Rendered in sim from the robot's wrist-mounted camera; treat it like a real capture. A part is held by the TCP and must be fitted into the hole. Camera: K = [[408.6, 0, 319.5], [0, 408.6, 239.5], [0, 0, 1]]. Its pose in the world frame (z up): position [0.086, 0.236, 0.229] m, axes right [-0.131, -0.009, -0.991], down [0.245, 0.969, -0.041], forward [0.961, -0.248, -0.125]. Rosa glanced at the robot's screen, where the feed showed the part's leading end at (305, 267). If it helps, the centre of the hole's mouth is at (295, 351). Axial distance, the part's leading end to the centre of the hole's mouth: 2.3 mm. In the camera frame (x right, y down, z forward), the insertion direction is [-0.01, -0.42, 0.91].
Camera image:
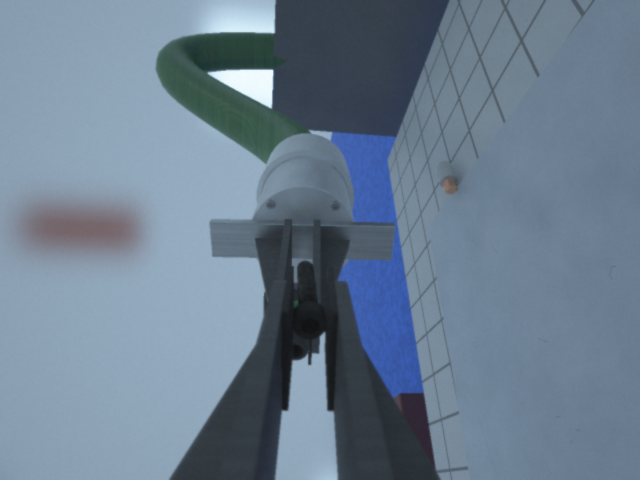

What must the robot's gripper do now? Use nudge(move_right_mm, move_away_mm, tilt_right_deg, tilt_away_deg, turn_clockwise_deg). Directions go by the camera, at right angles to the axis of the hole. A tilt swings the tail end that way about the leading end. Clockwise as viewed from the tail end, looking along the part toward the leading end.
nudge(-1.6, 32.9, -3, 4, 0)
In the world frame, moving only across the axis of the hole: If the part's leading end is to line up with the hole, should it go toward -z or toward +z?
+z
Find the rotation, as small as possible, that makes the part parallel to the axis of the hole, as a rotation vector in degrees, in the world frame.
[2, 3, -4]
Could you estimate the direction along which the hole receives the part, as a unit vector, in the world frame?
[0.77, -0.63, -0.09]
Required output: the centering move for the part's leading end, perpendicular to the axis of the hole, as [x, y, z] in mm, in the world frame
[20.8, 25.5, 0.9]
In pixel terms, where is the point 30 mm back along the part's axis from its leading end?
(309, 322)
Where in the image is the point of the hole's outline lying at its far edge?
(294, 357)
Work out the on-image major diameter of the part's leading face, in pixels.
16 px
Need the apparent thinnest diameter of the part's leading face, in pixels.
15 px
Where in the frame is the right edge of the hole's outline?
(303, 351)
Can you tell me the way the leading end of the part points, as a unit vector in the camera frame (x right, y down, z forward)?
[-0.07, -0.35, 0.93]
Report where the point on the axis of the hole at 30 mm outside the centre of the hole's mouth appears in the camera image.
(290, 425)
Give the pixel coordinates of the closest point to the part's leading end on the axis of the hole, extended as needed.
(294, 355)
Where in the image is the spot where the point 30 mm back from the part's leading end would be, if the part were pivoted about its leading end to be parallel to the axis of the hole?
(302, 330)
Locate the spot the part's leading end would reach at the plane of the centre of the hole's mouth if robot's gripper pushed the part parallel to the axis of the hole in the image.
(305, 264)
